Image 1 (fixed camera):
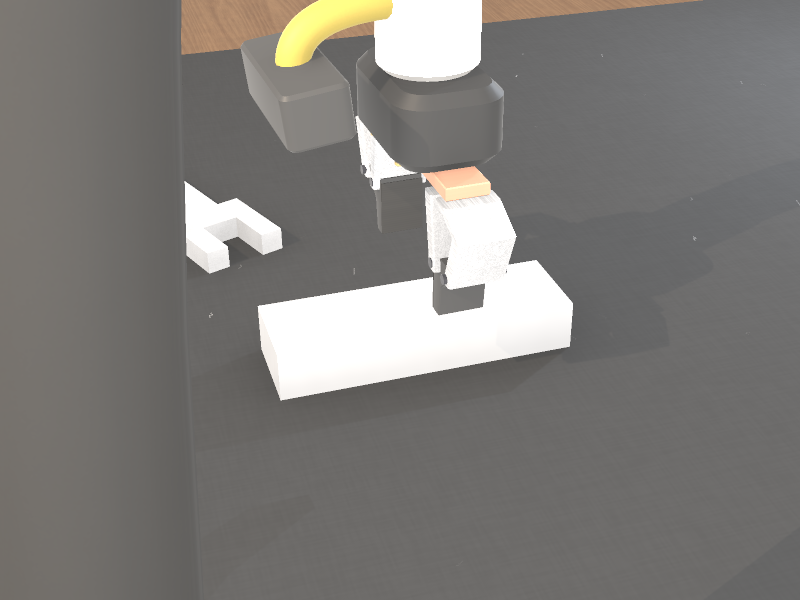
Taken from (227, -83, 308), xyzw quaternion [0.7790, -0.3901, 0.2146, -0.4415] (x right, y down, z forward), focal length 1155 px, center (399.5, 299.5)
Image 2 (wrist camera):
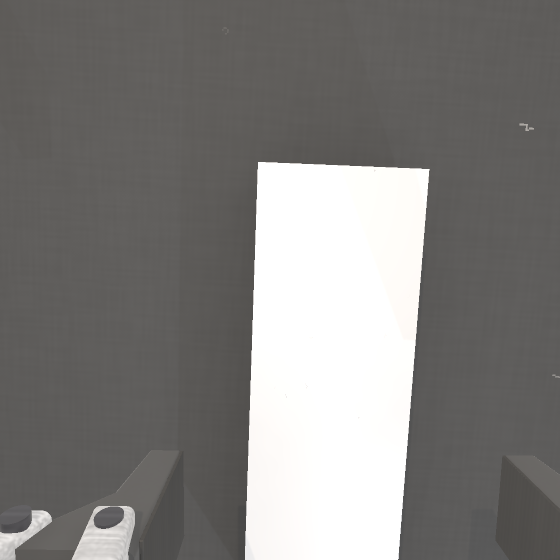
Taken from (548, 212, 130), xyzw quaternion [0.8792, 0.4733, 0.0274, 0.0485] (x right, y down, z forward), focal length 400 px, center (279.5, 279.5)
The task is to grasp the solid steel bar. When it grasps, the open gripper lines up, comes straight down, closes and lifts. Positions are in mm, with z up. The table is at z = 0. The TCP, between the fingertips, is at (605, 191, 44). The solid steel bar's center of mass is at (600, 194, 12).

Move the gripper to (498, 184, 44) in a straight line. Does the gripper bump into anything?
No
